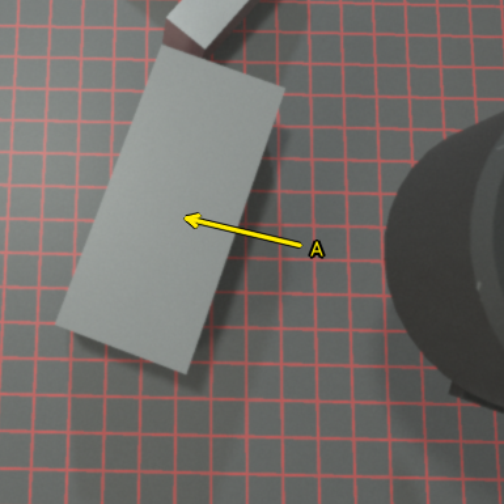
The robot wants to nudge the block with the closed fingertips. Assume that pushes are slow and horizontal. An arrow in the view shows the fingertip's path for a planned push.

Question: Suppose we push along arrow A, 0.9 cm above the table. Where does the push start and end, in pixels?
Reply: From [299, 245] to [187, 218]

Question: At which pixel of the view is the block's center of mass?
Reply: [169, 209]

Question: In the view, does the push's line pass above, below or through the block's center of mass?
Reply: Through it

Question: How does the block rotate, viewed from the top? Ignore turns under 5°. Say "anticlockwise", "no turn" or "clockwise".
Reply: no turn
